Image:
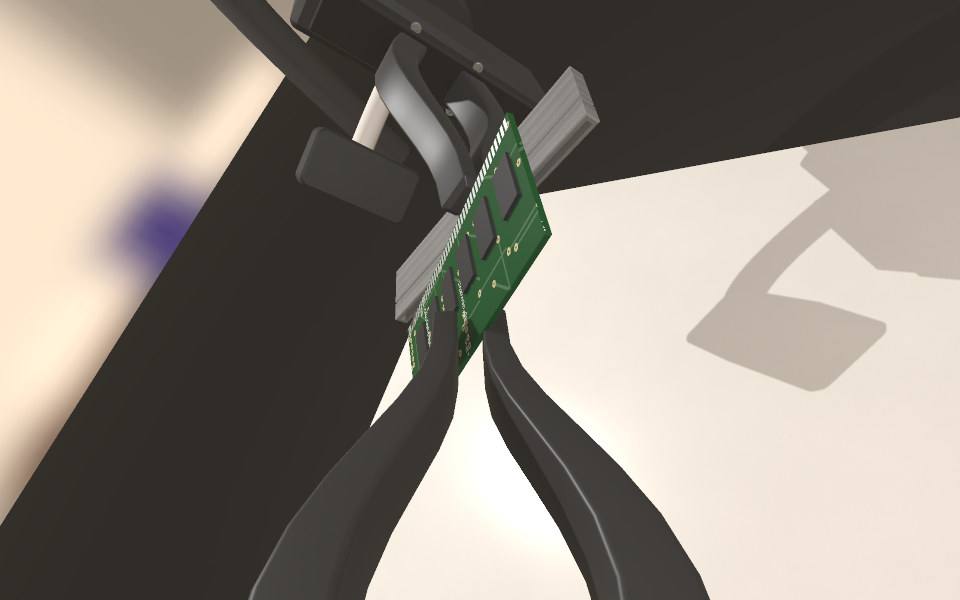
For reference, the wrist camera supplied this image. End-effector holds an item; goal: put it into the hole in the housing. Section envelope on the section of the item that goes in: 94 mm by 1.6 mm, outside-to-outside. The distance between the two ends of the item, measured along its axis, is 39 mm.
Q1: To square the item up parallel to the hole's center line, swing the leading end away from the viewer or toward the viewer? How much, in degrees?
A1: Away, 4 degrees
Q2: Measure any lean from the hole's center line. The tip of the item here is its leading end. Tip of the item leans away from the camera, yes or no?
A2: No
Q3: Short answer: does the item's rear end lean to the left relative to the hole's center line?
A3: No
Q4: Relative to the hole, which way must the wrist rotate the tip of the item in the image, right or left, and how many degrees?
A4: Right, 5 degrees
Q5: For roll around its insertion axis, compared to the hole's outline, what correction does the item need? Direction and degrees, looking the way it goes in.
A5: Clockwise 15°
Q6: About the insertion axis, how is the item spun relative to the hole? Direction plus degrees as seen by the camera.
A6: CCW 15°
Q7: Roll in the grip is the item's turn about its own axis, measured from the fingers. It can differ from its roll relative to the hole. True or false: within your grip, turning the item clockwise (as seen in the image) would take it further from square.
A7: True
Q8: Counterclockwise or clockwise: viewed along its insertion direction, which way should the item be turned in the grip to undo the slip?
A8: It should be turned counterclockwise in the grip.
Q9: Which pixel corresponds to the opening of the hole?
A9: [480, 238]
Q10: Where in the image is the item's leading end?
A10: [449, 244]
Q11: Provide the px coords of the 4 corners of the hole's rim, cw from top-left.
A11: [581, 126], [586, 130], [408, 318], [403, 316]
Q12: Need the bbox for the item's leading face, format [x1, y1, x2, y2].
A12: [409, 120, 508, 326]
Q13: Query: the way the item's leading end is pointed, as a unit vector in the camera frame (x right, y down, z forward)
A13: [-0.16, -0.81, 0.57]
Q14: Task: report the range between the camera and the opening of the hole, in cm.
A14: 16.6 cm
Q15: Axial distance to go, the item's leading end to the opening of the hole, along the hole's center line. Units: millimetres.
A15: 1.6 mm
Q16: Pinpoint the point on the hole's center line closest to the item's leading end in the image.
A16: [480, 242]
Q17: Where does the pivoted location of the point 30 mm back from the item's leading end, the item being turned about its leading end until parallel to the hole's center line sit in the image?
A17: [453, 324]
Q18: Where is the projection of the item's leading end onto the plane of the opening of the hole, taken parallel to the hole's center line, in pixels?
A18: [448, 240]
